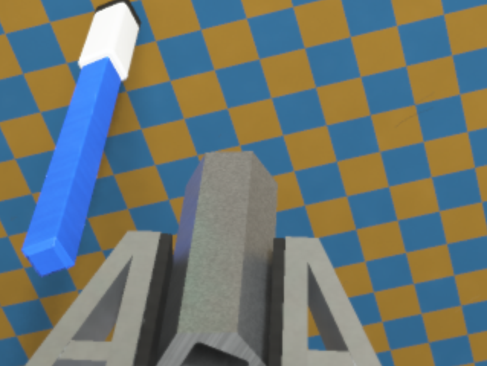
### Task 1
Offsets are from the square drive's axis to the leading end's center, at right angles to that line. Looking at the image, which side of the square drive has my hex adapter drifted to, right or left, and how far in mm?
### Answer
Right, 25.2 mm
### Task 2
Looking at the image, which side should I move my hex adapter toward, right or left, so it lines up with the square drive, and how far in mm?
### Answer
Left, 25.2 mm
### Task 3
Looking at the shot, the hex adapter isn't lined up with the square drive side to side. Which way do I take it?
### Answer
Left
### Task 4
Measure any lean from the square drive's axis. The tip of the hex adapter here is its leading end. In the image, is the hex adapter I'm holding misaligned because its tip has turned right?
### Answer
Yes
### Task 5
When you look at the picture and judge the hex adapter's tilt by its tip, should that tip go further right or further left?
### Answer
The tip should go further left.
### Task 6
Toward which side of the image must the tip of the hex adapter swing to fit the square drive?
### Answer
Left
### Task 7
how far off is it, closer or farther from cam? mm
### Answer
closer, 23.3 mm
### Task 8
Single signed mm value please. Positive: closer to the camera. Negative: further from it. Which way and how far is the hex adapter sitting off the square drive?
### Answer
23.3
